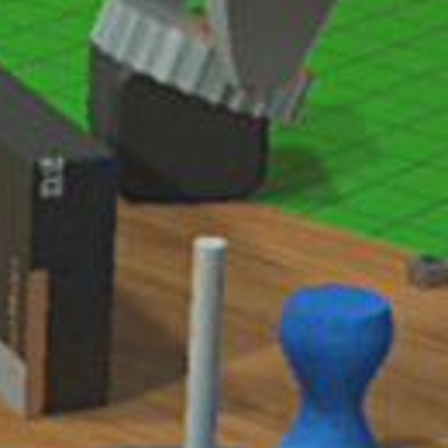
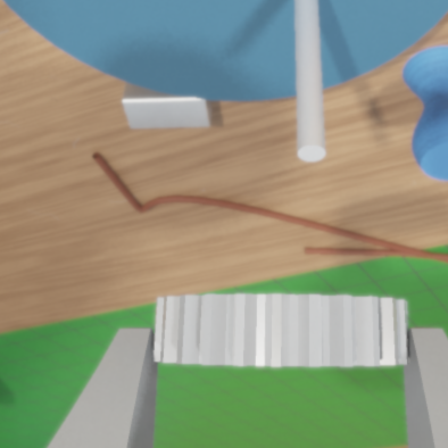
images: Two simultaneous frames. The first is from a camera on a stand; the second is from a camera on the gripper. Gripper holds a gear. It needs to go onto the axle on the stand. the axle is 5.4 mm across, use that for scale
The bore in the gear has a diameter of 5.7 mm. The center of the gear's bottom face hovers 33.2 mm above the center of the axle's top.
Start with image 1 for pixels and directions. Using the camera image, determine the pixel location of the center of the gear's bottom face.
[193, 78]
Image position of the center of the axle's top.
[210, 242]
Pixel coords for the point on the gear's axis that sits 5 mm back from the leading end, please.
[204, 51]
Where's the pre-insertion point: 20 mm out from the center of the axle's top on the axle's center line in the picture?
[215, 135]
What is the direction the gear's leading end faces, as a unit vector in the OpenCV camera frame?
[-0.39, 0.92, 0.07]
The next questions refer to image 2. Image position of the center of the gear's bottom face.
[281, 300]
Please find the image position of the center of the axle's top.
[311, 153]
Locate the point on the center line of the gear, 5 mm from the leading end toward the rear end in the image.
[281, 335]
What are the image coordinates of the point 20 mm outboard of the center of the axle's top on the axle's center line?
[314, 247]
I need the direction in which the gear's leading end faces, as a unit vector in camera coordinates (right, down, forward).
[0.01, -0.94, 0.33]
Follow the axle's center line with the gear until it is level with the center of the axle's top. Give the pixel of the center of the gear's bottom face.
[281, 128]
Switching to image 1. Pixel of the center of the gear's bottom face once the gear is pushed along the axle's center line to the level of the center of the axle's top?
[184, 258]
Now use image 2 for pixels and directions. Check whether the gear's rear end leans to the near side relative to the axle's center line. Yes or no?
no
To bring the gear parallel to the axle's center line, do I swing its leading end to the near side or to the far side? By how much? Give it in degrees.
far side, 22 degrees
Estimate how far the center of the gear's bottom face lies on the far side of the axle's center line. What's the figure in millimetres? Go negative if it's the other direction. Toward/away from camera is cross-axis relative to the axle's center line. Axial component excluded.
-8.0
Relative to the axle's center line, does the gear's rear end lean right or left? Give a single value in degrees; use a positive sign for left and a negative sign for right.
1
